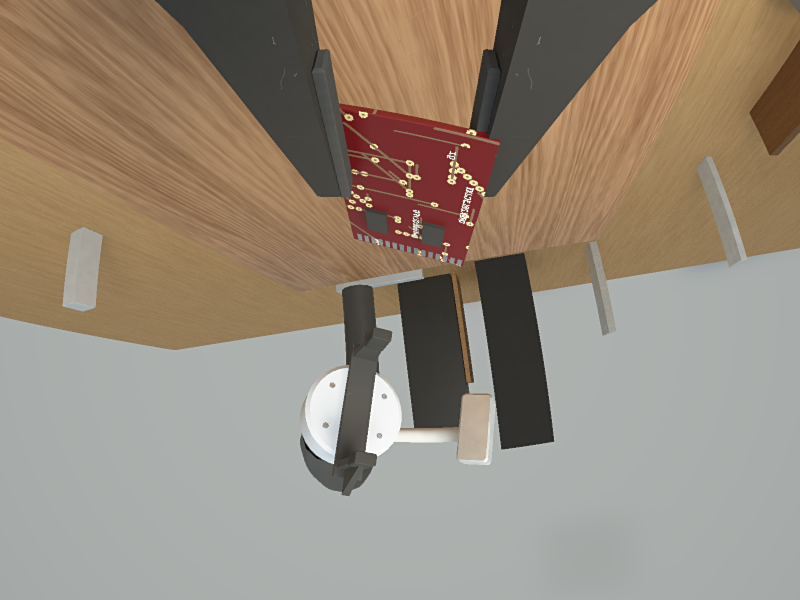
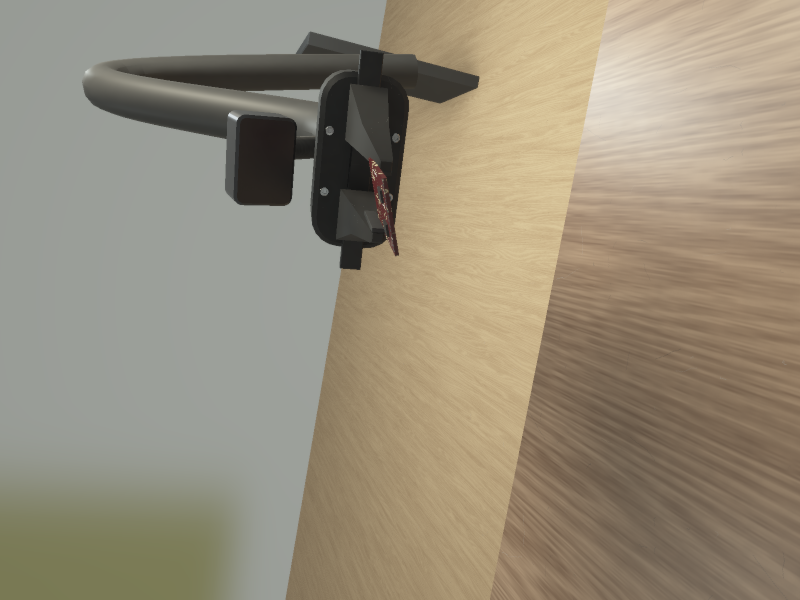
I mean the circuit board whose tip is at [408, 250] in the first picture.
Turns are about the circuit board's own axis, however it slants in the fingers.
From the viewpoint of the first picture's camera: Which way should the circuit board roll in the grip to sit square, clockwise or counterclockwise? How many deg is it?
16° counterclockwise
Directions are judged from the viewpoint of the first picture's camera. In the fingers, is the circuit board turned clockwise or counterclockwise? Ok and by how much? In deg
16° clockwise
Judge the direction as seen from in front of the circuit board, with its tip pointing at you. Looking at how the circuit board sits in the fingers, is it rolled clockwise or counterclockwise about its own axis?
counterclockwise
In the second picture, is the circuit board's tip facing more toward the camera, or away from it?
toward
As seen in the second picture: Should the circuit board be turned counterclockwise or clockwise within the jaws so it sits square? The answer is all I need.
clockwise
